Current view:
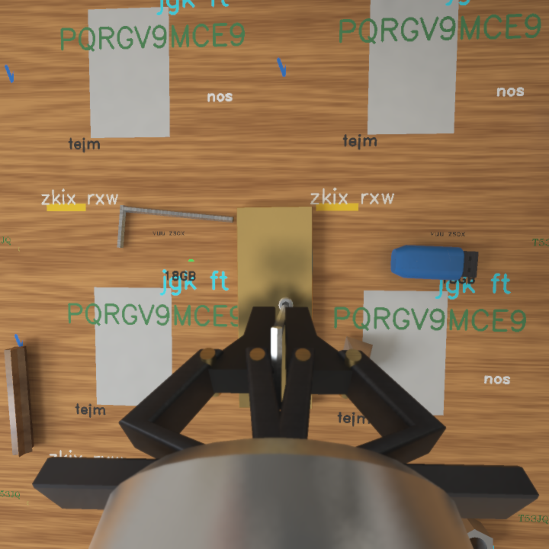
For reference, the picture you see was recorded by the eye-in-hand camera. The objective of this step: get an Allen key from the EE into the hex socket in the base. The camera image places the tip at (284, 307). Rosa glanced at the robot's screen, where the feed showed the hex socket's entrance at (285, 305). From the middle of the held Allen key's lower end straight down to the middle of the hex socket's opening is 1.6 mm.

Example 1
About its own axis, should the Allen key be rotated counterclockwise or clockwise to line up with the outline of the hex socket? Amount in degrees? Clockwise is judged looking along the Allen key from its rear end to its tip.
Can't tell exactly from this view: somewhere between 11° clockwise and 24° counterclockwise. I'd look again from closer, or from another side.
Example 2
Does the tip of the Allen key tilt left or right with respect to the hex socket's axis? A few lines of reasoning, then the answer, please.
Tip at (284, 307)
50 mm back along its center line: (279, 324)
If it were straight, that would be at (284, 329)
The difference has a component of 4.6 px left
At about 2.8 px/mm, that's 4.6 / 2.8 = 1.6 mm
Its rear end leans asin(1.6 / 50) = 2° that way, so its tip points right
Final answer: Right
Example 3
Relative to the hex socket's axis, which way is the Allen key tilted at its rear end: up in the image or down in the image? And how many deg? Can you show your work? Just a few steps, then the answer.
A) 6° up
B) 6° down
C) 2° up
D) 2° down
Tip at (284, 307)
50 mm back along its center line: (279, 324)
If it were straight, that would be at (284, 329)
The difference has a component of 5.0 px up in the image
At about 2.77 px/mm, that's 5.0 / 2.77 = 1.8 mm
Its rear end leans asin(1.8 / 50) = 2° that way, so its tip points down in the image
Final answer: C
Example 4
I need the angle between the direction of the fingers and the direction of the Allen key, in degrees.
35
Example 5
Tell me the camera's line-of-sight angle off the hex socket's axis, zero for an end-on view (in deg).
9
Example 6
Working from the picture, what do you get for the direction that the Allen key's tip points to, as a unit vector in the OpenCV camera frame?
[0.08, -0.01, 1.00]
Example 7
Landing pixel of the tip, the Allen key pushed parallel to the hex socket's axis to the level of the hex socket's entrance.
(284, 307)
